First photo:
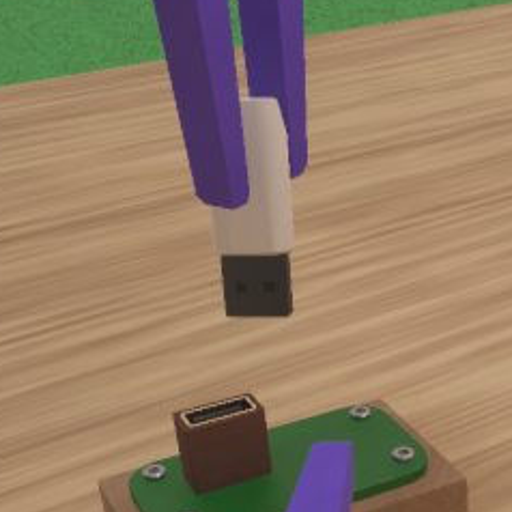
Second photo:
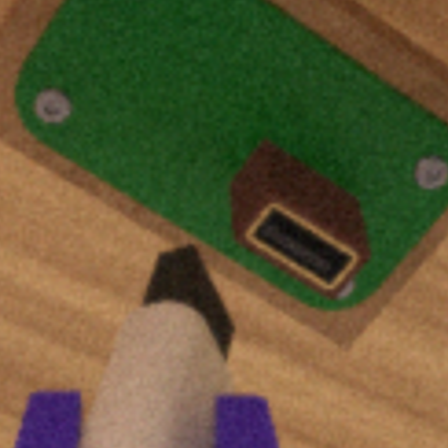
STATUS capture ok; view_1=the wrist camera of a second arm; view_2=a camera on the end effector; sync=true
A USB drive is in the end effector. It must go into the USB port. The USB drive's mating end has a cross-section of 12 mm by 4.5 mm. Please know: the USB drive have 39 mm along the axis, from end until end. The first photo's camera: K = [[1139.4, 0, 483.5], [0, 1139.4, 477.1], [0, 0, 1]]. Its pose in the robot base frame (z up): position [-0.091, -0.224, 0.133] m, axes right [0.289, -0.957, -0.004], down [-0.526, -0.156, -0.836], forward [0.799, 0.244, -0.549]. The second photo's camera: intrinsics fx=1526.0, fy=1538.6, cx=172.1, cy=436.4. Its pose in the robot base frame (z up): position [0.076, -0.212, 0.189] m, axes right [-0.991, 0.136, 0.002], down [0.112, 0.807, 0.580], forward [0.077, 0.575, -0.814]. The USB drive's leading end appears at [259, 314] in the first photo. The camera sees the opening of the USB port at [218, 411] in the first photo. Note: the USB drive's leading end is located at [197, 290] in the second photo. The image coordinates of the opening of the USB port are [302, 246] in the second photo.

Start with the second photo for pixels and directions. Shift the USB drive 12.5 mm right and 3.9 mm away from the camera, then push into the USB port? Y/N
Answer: No. Tilt the USB drive's rear end 11 degrees right and 4 degrees toward the camera, pivoting on its tip. Turn it 32 degrees counterclockwise, as seen from its rear end. Then make that move, and push it straight in.
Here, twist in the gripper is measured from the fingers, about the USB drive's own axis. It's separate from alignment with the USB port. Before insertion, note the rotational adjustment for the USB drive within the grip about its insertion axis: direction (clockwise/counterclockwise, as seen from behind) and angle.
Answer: Clockwise, 26°
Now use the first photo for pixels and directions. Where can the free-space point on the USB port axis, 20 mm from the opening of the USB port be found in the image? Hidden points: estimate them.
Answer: [203, 314]
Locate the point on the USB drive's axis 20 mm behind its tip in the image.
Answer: [251, 206]
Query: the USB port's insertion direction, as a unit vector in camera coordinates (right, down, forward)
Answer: [0.00, 0.84, 0.55]
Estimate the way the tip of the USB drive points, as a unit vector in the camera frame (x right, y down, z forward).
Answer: [0.01, 0.93, 0.36]
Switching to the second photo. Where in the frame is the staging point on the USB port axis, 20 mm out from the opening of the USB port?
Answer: [315, 334]
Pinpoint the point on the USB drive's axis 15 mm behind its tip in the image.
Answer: [172, 373]
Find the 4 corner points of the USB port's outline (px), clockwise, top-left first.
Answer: [273, 206], [354, 257], [330, 285], [250, 235]
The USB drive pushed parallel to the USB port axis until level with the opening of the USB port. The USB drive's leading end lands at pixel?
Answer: [195, 228]
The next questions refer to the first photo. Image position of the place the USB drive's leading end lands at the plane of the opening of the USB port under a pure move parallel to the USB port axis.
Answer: [268, 384]
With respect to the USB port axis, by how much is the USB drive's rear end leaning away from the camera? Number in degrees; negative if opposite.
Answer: +12
